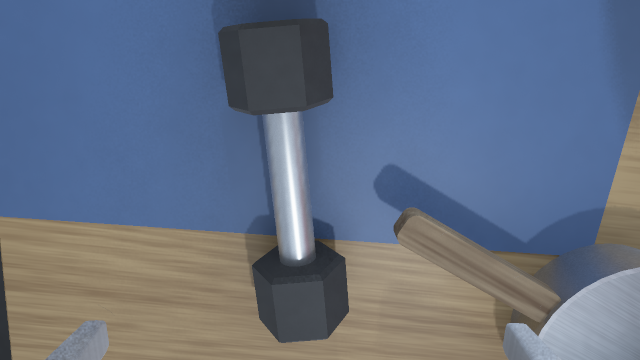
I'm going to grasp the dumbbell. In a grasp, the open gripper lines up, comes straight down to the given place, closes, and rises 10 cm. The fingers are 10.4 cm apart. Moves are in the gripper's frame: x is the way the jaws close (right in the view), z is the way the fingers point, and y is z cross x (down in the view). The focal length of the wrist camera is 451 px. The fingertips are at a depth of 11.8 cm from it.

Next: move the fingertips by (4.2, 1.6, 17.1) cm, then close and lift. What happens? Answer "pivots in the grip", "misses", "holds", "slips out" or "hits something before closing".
hits something before closing
